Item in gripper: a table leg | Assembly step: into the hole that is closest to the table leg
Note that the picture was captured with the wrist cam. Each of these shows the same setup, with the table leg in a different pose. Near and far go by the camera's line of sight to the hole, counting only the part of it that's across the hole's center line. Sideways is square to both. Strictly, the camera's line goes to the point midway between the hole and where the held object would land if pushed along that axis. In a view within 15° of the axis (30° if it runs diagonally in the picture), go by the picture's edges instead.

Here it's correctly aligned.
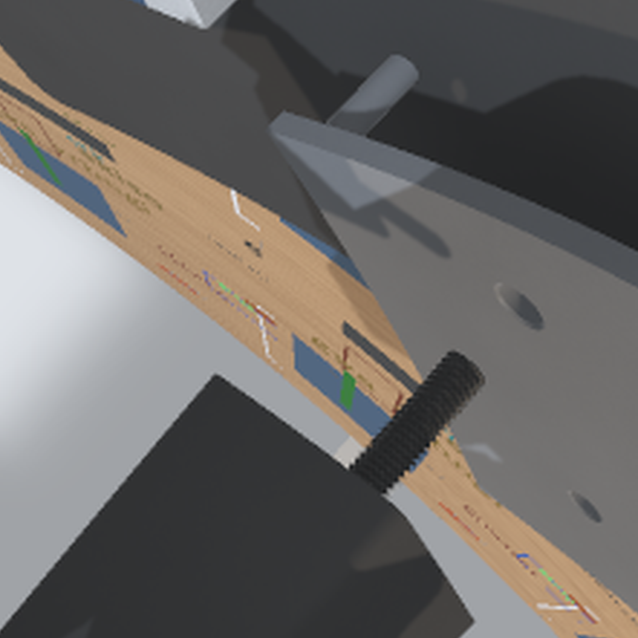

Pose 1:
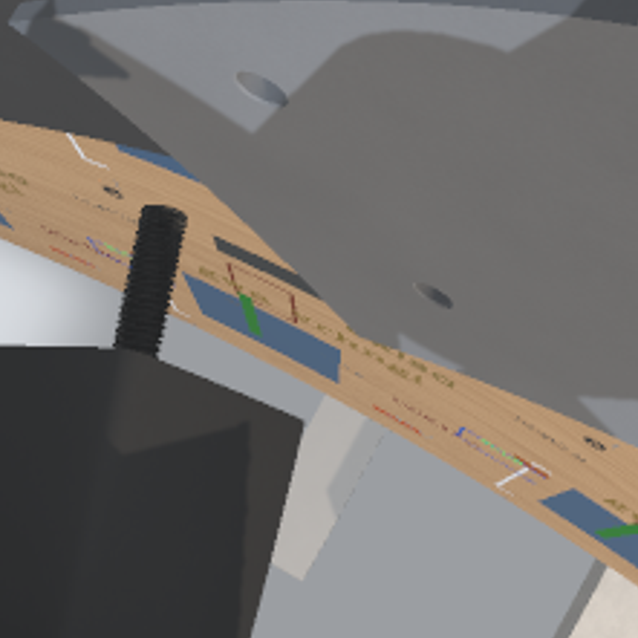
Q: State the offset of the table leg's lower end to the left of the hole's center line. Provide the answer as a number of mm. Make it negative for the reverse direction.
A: +2.7
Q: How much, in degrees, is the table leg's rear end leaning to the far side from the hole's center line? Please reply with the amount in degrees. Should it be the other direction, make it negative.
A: -4
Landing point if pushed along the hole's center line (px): (241, 78)

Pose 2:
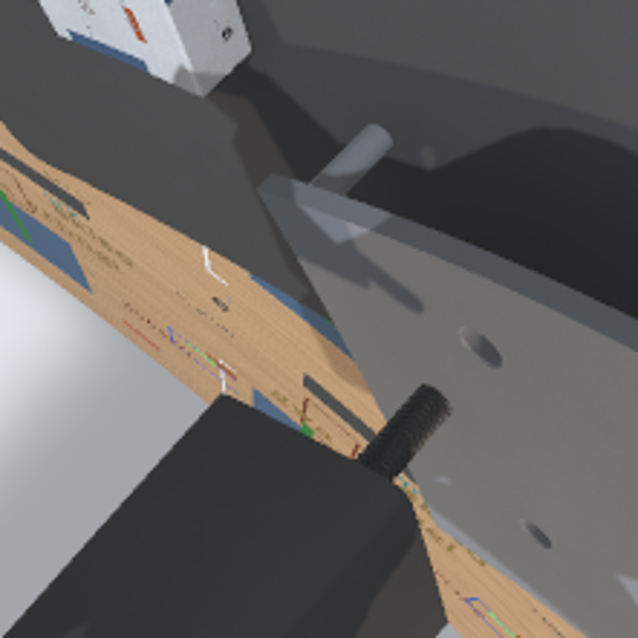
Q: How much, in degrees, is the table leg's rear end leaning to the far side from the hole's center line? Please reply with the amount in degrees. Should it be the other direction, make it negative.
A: -7
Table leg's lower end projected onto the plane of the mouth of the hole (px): (476, 351)

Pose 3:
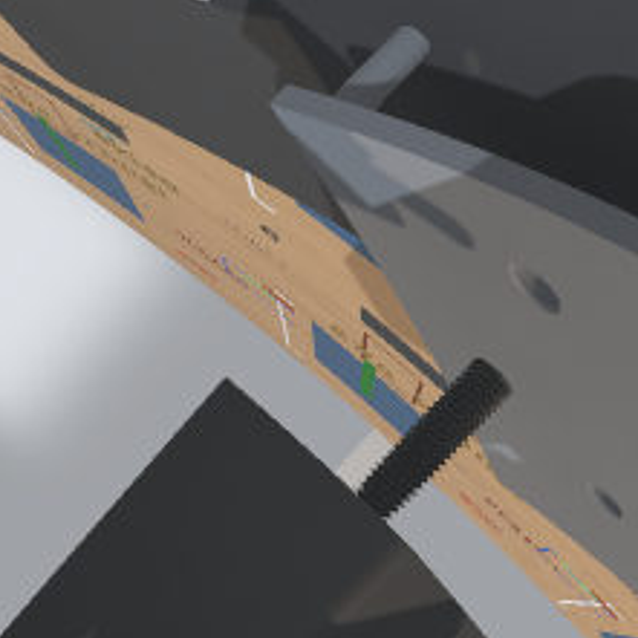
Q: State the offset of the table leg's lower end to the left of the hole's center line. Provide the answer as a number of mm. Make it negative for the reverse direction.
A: -2.9
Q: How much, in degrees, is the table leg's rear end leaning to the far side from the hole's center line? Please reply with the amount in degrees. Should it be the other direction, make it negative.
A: +3
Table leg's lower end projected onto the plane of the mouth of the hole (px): (553, 306)
